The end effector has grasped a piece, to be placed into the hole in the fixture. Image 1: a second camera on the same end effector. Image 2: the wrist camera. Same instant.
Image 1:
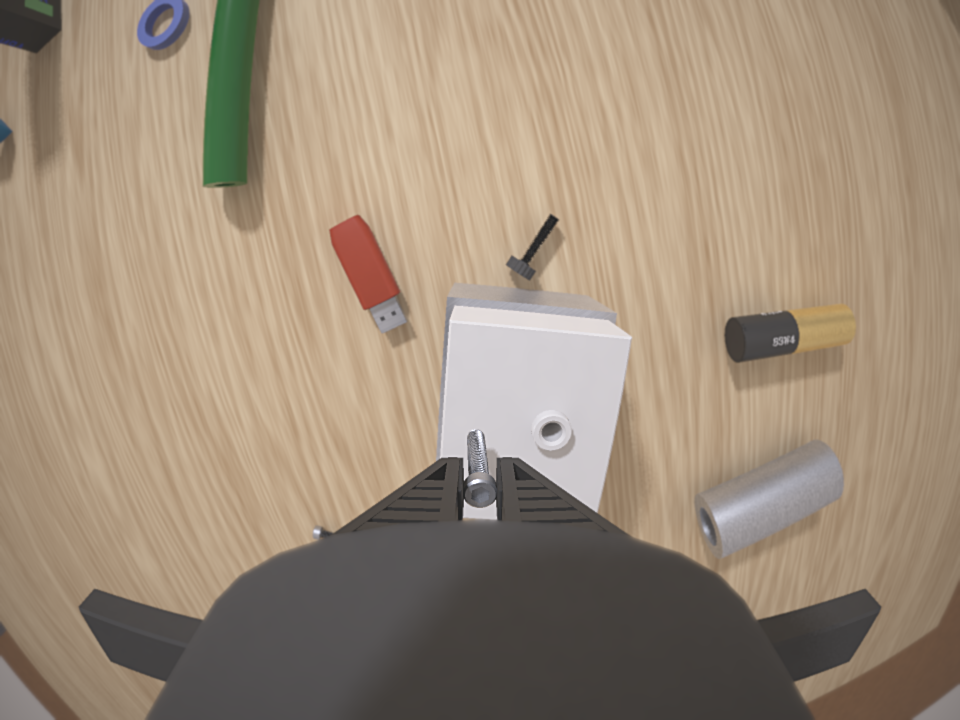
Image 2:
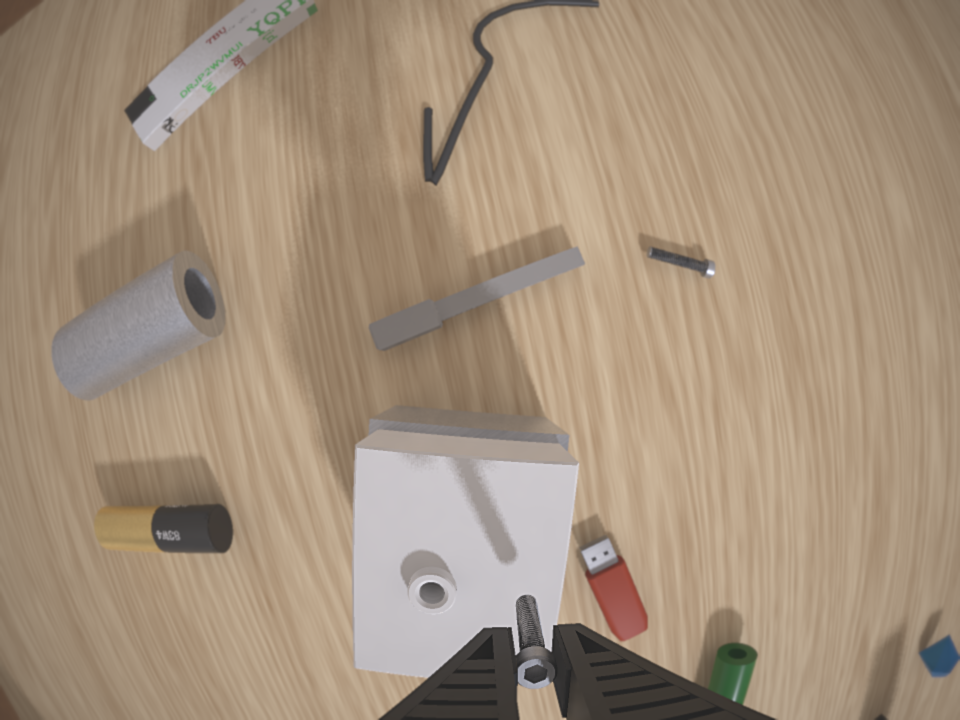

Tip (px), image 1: (475, 436)
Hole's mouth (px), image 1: (552, 433)
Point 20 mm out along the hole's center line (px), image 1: (563, 466)
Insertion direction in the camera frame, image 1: [0.00, -0.26, 0.96]
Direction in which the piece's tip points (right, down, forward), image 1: [-0.04, -0.30, 0.95]
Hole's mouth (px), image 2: (431, 594)
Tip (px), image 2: (526, 603)
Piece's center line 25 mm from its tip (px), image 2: (534, 662)
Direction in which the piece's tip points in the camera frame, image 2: [0.03, 0.05, 1.00]
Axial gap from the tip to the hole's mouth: 0.35 cm
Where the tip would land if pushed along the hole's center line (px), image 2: (524, 596)
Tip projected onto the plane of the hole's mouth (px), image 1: (475, 431)
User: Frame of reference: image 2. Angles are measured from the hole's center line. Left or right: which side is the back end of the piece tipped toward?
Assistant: Left
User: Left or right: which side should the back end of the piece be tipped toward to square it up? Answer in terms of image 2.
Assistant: Right
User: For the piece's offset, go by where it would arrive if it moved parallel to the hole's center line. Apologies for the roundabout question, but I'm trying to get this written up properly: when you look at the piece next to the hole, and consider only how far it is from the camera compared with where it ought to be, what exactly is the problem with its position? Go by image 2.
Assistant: It's too far from the camera
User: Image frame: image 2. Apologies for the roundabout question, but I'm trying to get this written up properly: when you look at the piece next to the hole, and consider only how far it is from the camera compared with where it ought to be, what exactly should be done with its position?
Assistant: Move it closer to the camera
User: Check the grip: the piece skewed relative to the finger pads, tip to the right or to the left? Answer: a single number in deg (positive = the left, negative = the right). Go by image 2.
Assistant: -2
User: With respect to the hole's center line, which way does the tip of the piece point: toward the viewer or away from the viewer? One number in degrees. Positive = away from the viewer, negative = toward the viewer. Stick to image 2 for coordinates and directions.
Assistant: +2
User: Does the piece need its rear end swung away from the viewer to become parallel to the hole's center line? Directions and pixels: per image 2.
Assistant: Yes
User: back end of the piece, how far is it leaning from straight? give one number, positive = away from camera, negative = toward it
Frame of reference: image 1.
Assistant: +3°
